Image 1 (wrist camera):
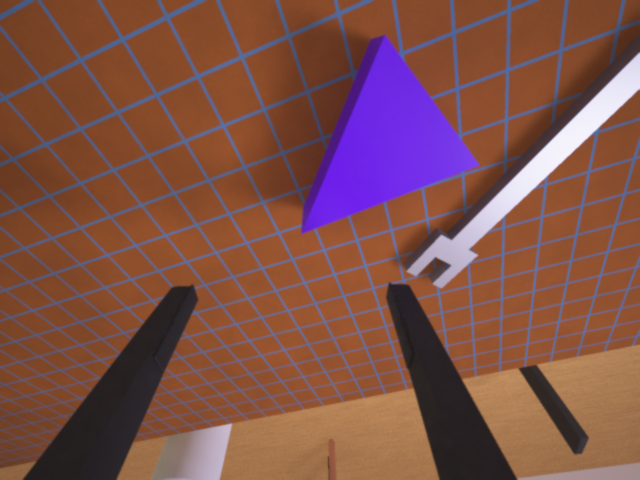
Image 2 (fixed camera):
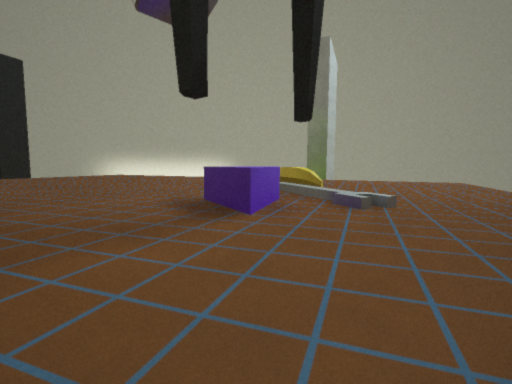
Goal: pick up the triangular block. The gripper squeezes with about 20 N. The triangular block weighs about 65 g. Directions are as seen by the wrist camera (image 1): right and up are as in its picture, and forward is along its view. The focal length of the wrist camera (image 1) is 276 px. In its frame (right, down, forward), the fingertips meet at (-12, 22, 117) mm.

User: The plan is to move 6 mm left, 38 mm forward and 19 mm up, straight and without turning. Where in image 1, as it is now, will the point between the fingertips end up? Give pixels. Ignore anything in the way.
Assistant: (288, 245)

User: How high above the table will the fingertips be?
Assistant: 16 mm

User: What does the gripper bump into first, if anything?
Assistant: Nothing
